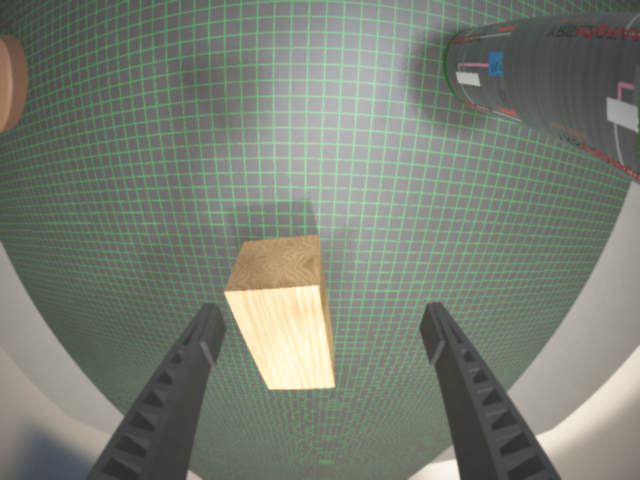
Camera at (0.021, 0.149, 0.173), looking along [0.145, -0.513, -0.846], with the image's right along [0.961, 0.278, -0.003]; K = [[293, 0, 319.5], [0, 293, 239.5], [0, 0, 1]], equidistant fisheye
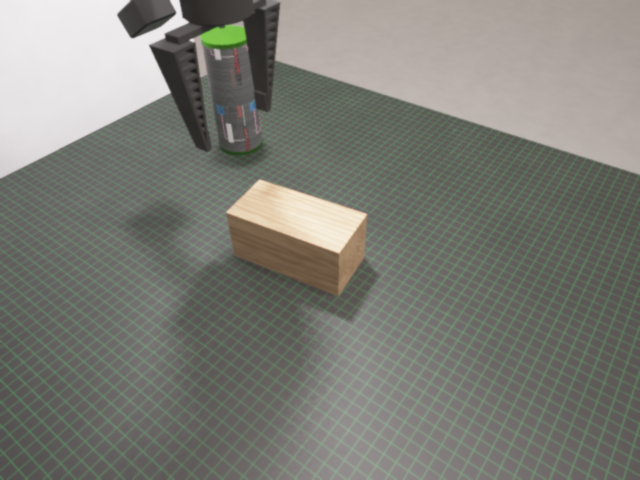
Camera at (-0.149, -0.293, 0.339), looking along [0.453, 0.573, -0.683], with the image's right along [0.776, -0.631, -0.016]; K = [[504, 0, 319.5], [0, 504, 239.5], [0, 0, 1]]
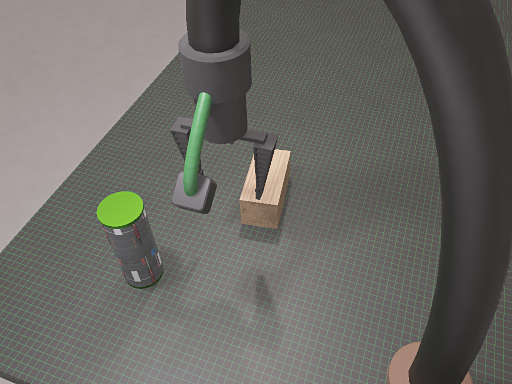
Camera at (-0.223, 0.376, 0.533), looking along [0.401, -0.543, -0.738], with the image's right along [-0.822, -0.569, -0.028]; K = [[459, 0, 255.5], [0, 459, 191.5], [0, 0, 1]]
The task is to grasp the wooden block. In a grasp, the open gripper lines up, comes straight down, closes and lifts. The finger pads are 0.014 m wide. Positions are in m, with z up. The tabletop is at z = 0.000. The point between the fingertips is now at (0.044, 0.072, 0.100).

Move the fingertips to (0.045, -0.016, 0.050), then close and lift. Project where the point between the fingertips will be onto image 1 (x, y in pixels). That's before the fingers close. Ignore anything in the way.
(288, 347)

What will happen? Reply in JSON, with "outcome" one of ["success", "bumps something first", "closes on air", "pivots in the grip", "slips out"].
{"outcome": "success"}
